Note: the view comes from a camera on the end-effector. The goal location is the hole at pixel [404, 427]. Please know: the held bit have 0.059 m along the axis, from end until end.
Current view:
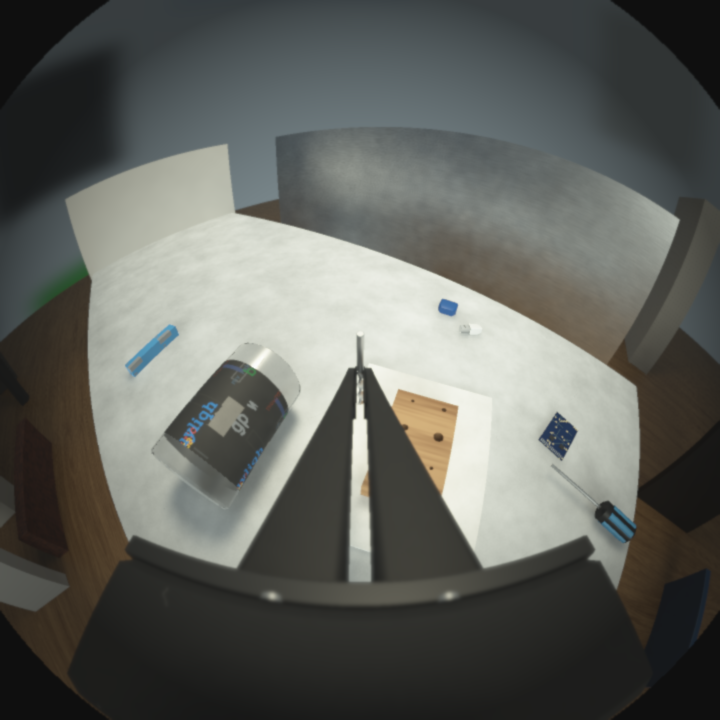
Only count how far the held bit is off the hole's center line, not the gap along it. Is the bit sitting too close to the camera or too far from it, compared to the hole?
Too close
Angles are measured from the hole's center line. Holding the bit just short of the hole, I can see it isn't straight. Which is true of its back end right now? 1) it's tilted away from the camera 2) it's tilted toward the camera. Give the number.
2
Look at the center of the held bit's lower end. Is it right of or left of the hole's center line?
Left
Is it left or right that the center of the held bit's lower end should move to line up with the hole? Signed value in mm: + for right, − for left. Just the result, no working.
33
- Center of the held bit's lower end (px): [360, 403]
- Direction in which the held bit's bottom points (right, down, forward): [0.00, 0.70, 0.71]
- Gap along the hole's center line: 29 mm
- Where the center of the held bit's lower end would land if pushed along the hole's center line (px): [358, 427]
